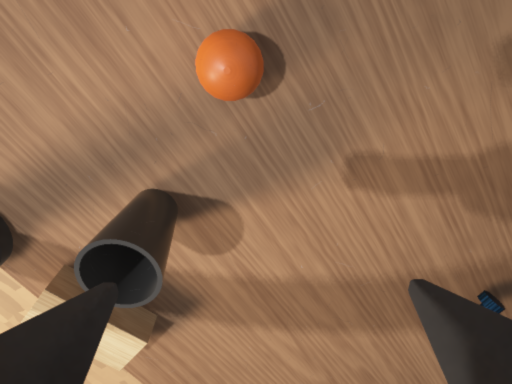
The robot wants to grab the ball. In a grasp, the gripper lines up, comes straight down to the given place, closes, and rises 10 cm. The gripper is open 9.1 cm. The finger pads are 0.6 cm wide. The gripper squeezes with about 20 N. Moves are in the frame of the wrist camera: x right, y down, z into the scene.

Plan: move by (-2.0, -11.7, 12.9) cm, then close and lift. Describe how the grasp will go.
It's held firmly, and lifts cleanly.

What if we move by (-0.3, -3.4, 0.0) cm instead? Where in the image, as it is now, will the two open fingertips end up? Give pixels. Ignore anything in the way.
(109, 180) and (400, 175)
